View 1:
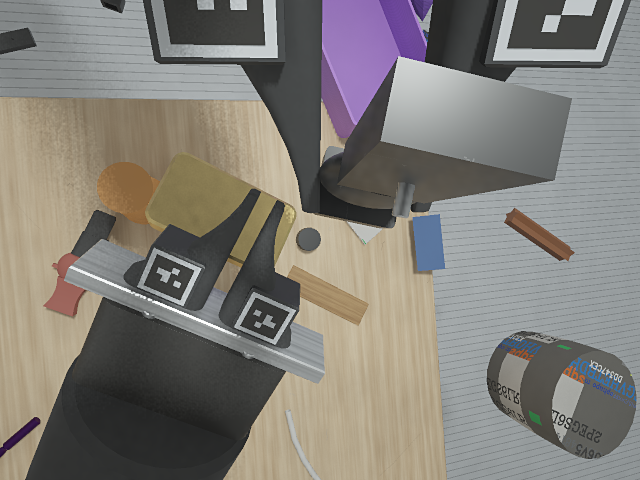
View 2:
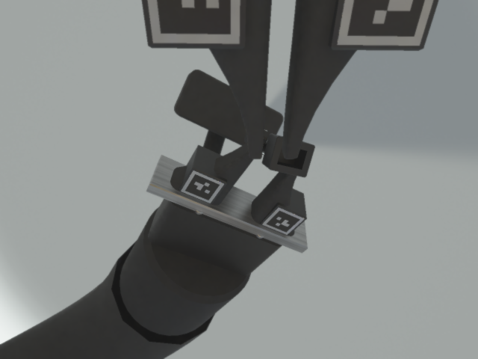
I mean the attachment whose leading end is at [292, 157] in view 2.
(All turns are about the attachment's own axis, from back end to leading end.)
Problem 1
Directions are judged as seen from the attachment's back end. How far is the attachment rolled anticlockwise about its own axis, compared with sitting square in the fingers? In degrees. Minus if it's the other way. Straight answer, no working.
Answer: -12

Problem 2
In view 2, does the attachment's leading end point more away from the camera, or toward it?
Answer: Toward

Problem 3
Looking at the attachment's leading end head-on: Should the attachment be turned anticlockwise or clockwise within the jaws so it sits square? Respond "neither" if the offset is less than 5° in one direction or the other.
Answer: Clockwise

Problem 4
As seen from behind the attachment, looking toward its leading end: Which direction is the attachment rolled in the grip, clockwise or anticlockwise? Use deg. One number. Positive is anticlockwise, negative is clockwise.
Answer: -12
